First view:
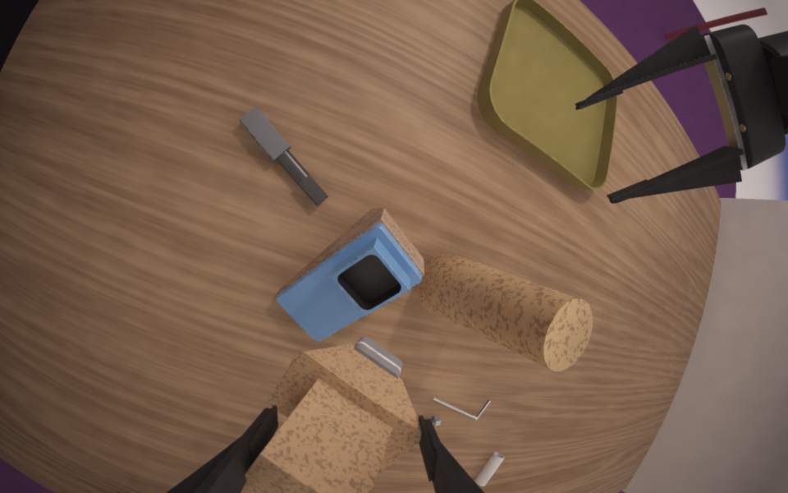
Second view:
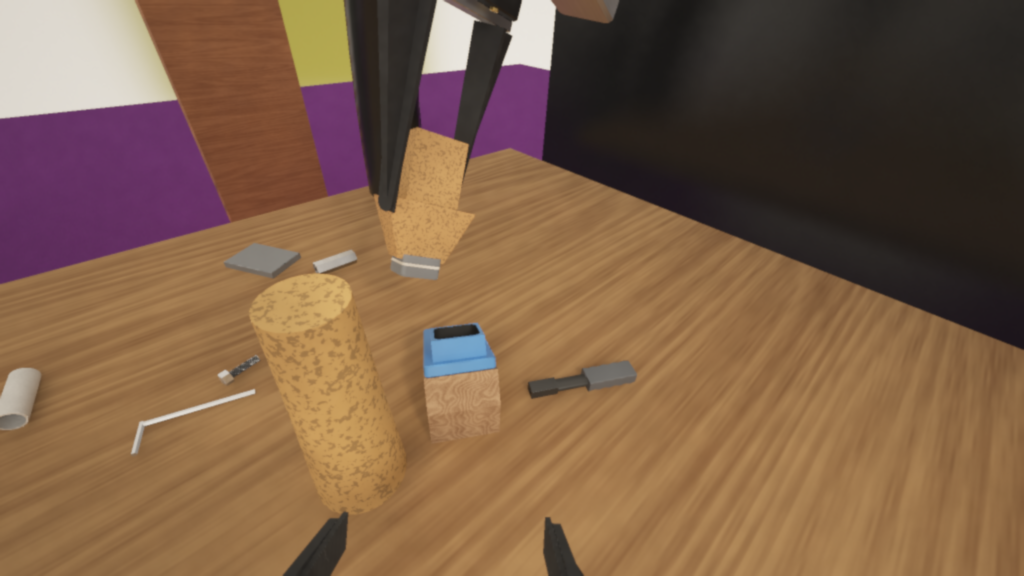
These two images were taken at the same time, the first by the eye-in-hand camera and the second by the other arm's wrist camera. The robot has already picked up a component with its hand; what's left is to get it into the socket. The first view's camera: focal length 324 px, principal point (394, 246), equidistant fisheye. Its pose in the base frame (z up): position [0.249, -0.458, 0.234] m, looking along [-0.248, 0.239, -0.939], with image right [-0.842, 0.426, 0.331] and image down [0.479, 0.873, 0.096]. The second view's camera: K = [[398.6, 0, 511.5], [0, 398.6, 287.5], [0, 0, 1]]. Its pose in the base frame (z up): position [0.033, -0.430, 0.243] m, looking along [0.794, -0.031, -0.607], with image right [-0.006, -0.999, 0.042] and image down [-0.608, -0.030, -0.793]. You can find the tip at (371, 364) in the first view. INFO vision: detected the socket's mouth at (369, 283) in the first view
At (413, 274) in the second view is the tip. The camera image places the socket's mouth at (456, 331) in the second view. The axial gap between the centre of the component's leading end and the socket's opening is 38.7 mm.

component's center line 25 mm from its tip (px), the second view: (419, 237)
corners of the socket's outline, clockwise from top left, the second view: (433, 328), (475, 323), (480, 334), (434, 340)
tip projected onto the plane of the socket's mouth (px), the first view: (378, 320)
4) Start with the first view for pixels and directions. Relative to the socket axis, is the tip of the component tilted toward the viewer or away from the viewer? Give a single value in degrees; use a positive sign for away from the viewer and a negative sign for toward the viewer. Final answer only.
+11
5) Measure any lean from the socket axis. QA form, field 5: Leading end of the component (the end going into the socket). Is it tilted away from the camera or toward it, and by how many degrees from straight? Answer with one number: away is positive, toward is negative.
11°
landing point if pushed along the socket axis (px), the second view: (419, 331)
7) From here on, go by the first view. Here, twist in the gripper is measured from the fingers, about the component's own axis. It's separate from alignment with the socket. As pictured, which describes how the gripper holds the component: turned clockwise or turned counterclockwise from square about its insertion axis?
It's held turned clockwise from square.
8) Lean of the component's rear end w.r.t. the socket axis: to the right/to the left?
left
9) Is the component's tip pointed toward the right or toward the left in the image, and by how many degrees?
Toward the right, 11°
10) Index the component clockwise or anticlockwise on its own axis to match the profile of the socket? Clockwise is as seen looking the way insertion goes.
clockwise
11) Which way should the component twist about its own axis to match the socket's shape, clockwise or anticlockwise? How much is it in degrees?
21° clockwise
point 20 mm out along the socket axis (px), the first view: (364, 302)
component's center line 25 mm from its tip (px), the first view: (356, 391)
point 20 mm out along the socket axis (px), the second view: (453, 301)
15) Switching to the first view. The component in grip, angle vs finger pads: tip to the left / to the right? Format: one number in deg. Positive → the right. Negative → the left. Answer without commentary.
+14
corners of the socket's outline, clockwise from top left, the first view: (334, 277), (373, 251), (404, 289), (365, 312)
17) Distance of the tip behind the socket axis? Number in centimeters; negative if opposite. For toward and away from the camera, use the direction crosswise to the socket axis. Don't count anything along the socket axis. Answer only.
+2.4
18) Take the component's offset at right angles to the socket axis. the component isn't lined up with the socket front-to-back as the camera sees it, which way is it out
back, away from the camera
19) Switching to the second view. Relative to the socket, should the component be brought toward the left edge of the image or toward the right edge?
It should be brought toward the right edge.
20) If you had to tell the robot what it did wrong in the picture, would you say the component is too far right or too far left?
I'd say it's too far left.
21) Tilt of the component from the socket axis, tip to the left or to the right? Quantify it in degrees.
15° left
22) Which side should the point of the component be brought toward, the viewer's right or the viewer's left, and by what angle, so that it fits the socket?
The viewer's right, 15°
